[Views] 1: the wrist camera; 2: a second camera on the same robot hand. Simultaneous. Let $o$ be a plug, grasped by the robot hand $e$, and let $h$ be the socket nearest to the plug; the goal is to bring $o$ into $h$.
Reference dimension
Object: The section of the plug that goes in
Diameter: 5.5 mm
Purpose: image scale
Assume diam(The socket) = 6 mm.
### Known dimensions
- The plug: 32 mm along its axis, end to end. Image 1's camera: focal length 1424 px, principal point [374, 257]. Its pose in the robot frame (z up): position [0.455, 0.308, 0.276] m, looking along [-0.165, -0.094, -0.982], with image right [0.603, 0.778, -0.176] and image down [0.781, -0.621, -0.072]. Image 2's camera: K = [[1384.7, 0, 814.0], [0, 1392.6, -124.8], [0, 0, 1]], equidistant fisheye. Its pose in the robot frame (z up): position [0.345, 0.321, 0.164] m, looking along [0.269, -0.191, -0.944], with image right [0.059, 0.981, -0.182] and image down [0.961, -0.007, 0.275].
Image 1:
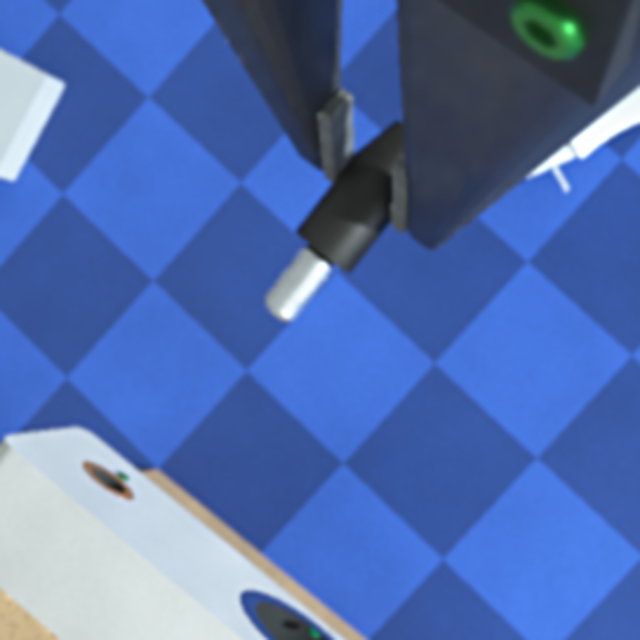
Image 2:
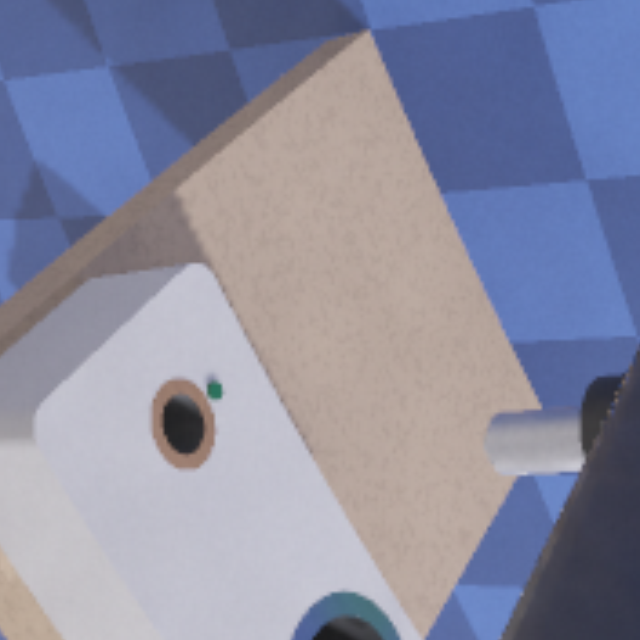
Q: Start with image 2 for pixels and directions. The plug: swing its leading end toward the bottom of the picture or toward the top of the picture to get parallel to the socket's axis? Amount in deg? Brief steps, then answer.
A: Leading end at [495, 444]
10 mm back along its center line: [598, 436]
If it were straight, that would be at [597, 433]
The difference has a component of 3.2 px toward the bottom of the picture
At about 12.01 px/mm, that's 3.2 / 12.01 = 0.3 mm
Its rear end leans asin(0.3 / 10) = 2° that way, so its leading end points toward the top of the picture
Answer: 2° down
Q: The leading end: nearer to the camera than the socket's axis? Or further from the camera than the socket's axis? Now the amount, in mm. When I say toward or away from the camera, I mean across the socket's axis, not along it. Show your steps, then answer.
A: Image 2: leading end at [495, 444], socket at [183, 424]
Image 1: leading end at [275, 313], socket at [108, 480]
Let g be the gap along the axis, d the offset away from image 2's camera, and s the offset downward in image 2
s ≈ 4.0 mm
In image 2 it looks 26.2 mm out along the axis: 0.71 g + 0.71 d - 0.01 s = 26.2
In image 1 it looks 32.4 mm out along the axis: 0.96 g + 0.19 d - 0.2 s = 32.4
Solving: g = 34.0 mm, d = 3.0 mm
Answer: 3.0 mm further
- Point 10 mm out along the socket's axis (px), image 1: [149, 425]
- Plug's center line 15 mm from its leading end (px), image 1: [340, 230]
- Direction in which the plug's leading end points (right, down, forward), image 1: [-0.61, 0.79, 0.06]
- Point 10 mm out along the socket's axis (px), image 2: [258, 419]
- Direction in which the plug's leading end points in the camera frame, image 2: [-0.94, 0.23, 0.26]
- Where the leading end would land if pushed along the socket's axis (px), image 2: [209, 463]
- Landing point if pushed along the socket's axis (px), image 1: [135, 502]
